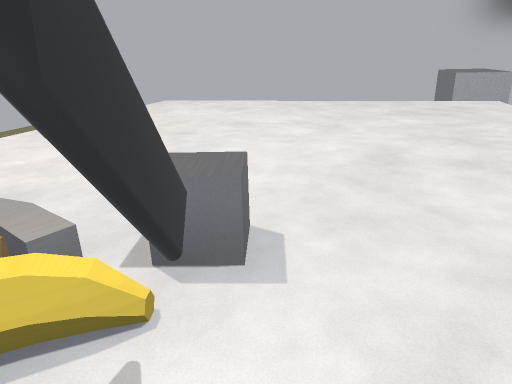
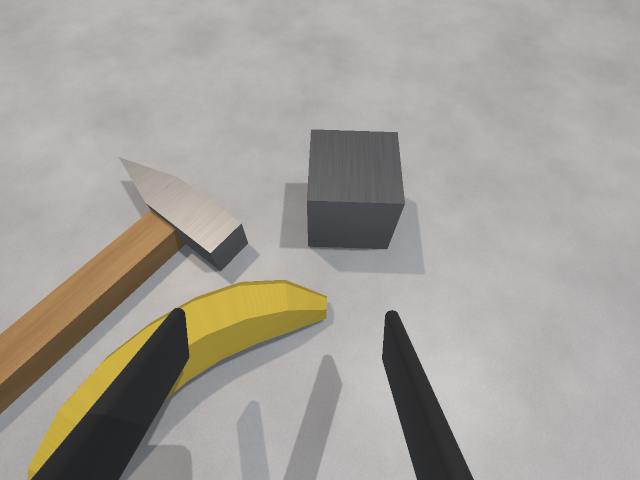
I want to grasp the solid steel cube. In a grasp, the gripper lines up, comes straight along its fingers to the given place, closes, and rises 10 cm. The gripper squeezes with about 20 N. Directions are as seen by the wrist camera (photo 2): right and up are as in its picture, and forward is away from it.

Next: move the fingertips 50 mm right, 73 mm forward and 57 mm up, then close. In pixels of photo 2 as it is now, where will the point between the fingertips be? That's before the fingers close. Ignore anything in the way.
[389, 195]

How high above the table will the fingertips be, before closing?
15 mm

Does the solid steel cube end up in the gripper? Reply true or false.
false

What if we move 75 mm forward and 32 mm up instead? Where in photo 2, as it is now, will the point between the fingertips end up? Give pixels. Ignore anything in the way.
[298, 240]

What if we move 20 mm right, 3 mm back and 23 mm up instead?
[343, 268]
